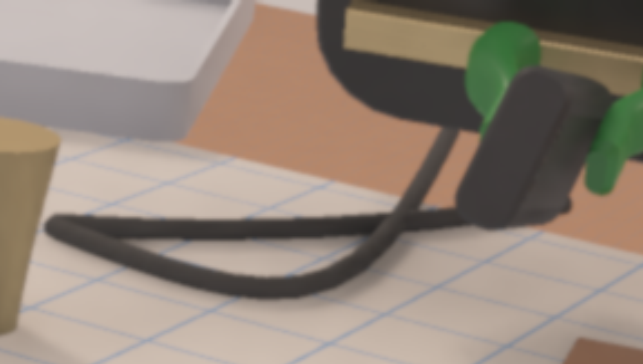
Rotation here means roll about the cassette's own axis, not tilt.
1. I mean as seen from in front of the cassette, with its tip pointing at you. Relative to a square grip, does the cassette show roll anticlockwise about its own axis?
No
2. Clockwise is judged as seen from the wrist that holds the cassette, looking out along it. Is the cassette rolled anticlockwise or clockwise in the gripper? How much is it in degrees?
15° anticlockwise
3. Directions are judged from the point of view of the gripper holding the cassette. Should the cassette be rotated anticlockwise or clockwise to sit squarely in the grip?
Clockwise
